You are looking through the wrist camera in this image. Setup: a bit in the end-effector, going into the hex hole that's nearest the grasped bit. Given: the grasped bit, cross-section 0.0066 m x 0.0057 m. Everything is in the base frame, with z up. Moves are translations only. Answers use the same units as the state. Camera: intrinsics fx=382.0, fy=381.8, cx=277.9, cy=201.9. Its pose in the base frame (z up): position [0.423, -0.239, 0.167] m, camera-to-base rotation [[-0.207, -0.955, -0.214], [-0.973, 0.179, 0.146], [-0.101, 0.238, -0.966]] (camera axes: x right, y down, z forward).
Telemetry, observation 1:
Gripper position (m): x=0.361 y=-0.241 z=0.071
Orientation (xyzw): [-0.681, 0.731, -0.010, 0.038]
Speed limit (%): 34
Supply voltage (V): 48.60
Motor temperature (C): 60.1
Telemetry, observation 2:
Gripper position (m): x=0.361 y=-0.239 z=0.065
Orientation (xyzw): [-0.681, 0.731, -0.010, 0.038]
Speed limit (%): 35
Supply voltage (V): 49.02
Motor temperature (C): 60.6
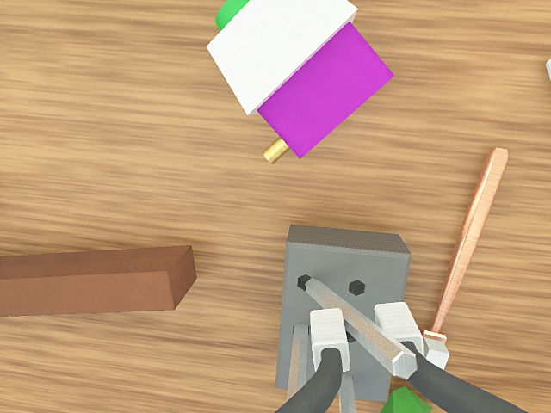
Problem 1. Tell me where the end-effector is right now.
x=0.361 y=-0.239 z=0.065
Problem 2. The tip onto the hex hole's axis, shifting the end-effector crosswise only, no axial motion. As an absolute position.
x=0.362 y=-0.236 z=0.065
